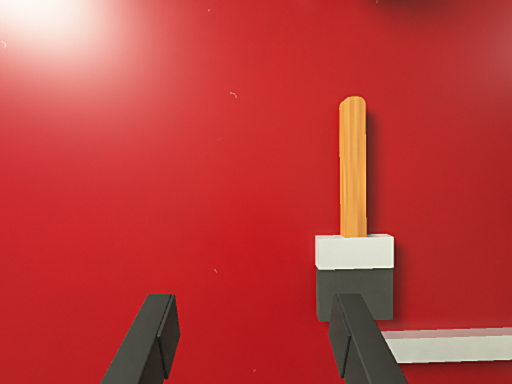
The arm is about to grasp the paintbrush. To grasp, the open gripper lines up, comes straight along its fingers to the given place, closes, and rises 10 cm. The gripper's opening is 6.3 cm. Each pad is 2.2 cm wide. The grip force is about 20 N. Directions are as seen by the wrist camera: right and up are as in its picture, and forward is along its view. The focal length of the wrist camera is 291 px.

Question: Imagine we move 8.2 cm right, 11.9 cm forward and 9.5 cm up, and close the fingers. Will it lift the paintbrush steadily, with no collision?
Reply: Yes.
